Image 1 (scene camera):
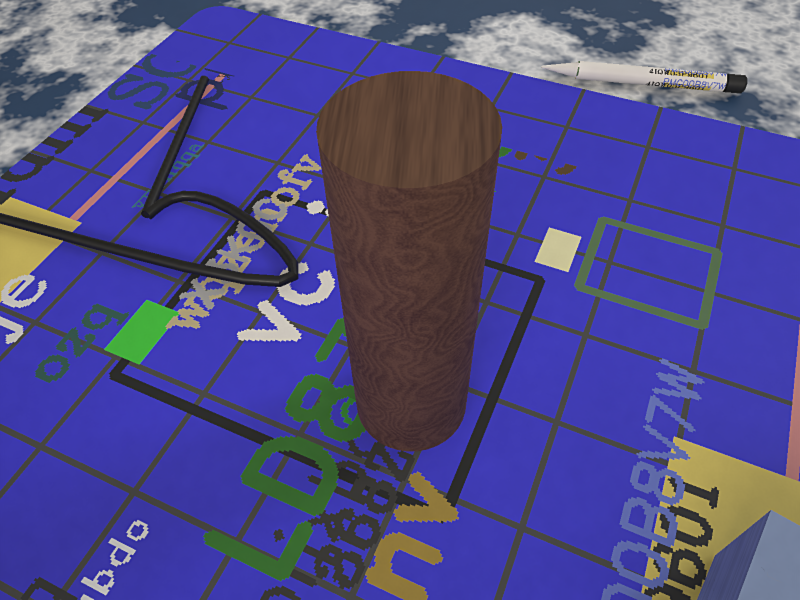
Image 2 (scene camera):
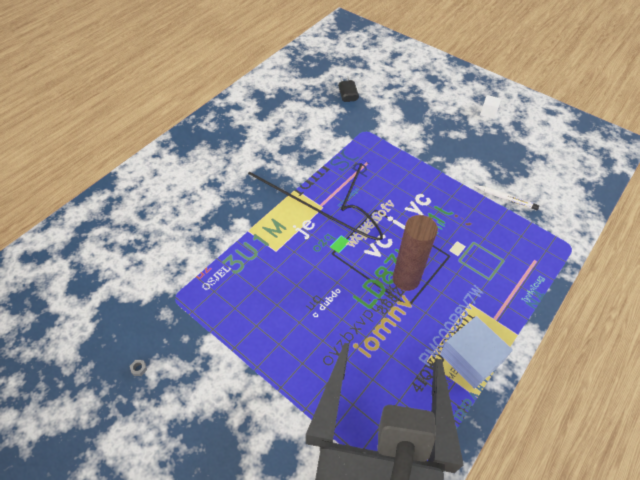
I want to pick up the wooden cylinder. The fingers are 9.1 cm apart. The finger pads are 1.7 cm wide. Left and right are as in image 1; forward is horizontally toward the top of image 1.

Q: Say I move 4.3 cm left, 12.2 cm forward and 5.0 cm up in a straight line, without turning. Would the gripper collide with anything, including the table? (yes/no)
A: yes
